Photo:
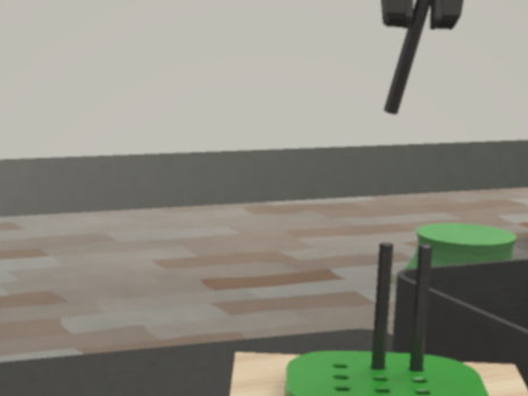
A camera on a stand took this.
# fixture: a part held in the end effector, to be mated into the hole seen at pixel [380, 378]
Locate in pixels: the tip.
[390, 112]
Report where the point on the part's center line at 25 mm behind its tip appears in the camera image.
[420, 12]
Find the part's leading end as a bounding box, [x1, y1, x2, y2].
[383, 110, 397, 115]
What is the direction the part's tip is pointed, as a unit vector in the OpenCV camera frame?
[-0.25, 0.89, 0.38]
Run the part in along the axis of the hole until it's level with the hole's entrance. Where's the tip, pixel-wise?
[372, 373]
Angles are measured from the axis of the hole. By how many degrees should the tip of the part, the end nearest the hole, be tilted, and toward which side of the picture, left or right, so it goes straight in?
13° to the right
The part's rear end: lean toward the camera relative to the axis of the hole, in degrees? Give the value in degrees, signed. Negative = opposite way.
+5
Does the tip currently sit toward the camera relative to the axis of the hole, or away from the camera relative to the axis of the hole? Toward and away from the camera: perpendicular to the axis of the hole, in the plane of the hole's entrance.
away
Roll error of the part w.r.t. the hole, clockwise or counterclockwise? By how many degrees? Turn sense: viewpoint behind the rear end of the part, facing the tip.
Can't tell exactly from this view: probably between 19° clockwise and 17° counterclockwise. A closer look or another angle would help.
